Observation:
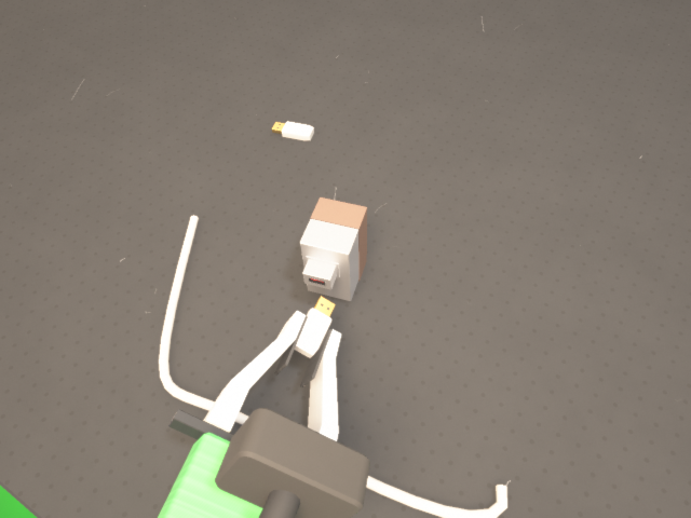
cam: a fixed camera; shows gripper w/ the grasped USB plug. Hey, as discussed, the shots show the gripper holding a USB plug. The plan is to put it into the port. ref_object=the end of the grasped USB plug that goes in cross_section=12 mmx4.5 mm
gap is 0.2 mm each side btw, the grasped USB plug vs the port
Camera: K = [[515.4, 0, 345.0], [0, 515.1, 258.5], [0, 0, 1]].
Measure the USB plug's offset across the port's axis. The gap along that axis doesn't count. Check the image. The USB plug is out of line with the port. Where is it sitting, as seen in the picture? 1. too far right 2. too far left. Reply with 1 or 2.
1

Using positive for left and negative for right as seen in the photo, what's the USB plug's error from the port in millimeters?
-12.0 mm

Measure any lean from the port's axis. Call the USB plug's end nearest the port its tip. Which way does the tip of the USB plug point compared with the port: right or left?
Right

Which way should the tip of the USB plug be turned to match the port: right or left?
Left

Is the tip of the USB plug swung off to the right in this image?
Yes.

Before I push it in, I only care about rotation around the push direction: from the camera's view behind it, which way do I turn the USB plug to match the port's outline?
Counterclockwise
